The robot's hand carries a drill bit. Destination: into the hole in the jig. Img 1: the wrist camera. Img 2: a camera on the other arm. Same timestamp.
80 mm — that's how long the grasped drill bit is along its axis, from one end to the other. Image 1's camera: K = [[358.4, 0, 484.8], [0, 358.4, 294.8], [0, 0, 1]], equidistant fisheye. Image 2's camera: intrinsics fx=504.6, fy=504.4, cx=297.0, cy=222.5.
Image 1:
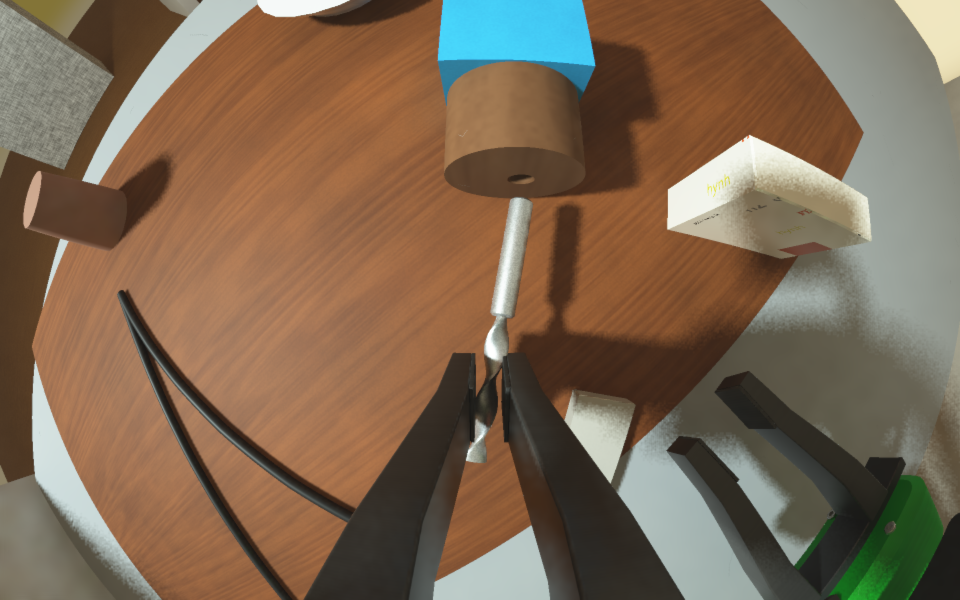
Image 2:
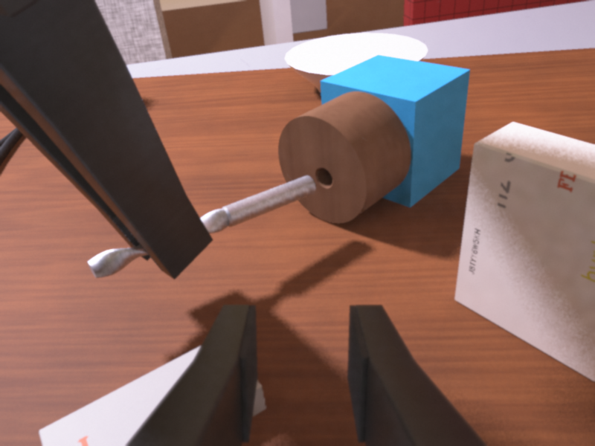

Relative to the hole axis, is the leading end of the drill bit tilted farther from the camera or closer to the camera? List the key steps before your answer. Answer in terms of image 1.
If it were straight, the drill bit would be seen about 73° from end-on
It's seen about 69° from end-on
Its rear end leans 73 - 69 = 4° closer to the camera, so its leading end points farther from the camera
Answer: farther

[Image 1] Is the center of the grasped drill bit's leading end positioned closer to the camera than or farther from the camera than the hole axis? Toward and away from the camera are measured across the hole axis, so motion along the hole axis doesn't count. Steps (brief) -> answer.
Image 1: leading end at [522, 200], hole at [520, 179]
Image 2: leading end at [311, 184], hole at [323, 177]
Let g be the gap along the axis, d the offset away from image 1's camera, and s the offset to the right in image 1
s ≈ 0.2 mm
In image 1 it looks 6.5 mm out along the axis: 0.94 g + 0.35 d = 6.5
In image 2 it looks -0.5 mm across the axis (down is positive): 0.83 d + 0.56 s = -0.5
Solving: g = 7.2 mm, d = -0.7 mm
Answer: closer

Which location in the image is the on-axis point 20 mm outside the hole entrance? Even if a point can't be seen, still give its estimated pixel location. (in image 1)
[522, 241]

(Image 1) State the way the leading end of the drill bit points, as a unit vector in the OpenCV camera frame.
[0.18, -0.98, 0.10]

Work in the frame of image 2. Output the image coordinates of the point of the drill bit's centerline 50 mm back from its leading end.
[185, 233]

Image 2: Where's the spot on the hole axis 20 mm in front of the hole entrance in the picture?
[286, 201]

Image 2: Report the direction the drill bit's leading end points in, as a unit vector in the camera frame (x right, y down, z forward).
[0.80, -0.34, 0.49]

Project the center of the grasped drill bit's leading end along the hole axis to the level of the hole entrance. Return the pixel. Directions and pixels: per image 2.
[324, 176]

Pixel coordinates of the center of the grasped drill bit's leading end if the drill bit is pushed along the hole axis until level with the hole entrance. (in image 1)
[521, 178]
